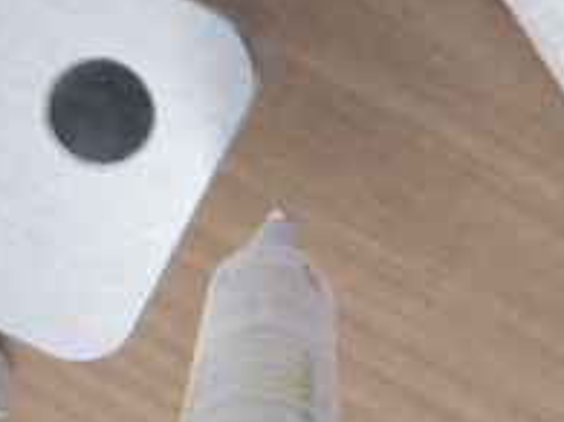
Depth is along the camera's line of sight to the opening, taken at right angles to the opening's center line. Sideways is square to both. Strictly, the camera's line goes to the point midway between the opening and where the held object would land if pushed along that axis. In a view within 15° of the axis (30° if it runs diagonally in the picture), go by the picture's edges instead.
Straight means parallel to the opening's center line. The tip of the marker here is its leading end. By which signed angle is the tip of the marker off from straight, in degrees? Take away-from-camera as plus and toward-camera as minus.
-3.2°
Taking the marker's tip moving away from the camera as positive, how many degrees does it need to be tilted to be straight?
3.2°
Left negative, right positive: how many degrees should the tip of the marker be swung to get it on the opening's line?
3.6°
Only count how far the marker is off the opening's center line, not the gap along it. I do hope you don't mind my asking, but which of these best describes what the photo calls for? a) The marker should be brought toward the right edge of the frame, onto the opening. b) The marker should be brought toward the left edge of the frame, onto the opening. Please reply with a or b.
b
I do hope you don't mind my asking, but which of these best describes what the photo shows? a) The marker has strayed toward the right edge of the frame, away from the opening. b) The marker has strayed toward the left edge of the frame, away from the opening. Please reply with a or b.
a
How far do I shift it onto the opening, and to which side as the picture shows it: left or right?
31 mm to the left
